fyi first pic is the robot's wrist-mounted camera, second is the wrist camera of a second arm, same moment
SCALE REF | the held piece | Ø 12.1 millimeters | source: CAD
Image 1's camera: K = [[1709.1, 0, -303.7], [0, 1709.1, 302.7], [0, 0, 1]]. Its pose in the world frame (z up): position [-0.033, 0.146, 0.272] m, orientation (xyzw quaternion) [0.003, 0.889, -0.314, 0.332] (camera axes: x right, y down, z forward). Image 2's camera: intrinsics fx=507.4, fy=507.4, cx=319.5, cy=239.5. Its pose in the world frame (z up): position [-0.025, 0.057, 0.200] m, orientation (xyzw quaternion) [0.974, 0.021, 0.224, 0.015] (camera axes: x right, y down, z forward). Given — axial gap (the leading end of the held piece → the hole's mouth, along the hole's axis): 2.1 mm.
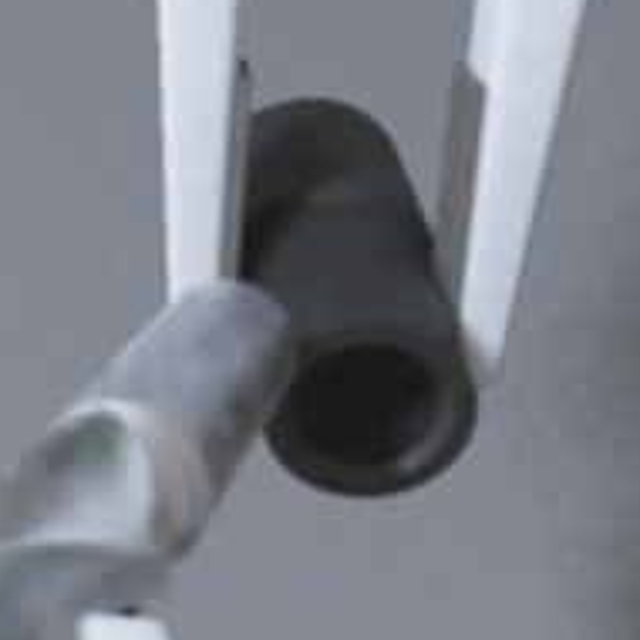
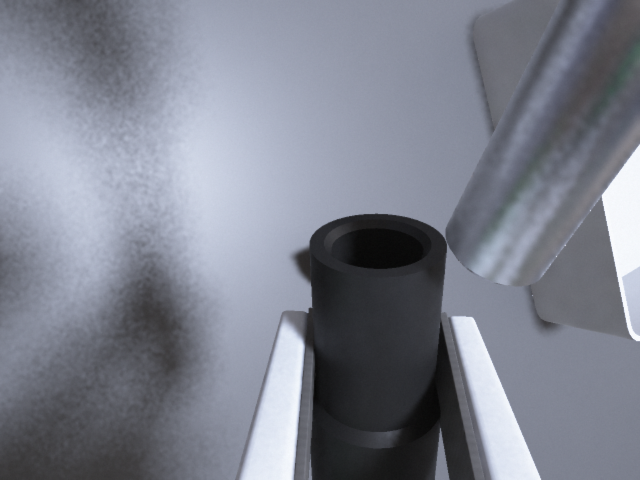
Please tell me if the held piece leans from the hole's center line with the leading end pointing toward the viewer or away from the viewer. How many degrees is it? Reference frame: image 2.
Away, 12 degrees
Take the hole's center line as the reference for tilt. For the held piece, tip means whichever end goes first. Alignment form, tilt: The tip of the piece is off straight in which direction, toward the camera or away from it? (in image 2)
The tip is off straight by 12° away from the camera.
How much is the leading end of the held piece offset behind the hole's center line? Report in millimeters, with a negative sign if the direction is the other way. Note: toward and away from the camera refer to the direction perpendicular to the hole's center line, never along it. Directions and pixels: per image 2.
-5.2
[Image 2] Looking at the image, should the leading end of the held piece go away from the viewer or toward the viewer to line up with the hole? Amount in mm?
Away, 5.2 mm
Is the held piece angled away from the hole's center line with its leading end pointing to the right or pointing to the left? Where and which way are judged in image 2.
Left
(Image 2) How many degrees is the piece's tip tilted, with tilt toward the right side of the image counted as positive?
-17°
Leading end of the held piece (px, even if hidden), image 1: [227, 344]
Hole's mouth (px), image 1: [368, 413]
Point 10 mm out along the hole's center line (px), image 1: [385, 474]
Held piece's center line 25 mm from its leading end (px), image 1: [172, 418]
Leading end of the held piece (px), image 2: [490, 254]
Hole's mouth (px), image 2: [377, 241]
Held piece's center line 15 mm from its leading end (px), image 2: [555, 148]
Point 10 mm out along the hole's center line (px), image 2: [378, 171]
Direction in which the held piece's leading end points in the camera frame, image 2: [-0.20, 0.72, 0.66]
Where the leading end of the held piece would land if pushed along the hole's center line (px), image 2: [488, 270]
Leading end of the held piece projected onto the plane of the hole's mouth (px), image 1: [225, 333]
